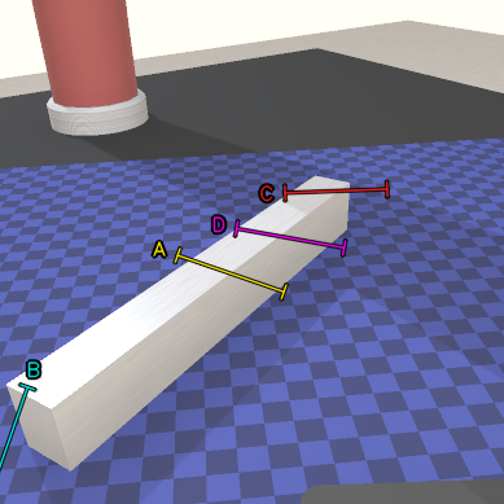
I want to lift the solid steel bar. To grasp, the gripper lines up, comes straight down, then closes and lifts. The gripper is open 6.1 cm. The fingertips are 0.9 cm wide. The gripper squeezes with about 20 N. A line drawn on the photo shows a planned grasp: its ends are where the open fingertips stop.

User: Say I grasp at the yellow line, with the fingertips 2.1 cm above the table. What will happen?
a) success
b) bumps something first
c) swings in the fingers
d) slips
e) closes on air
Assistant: a
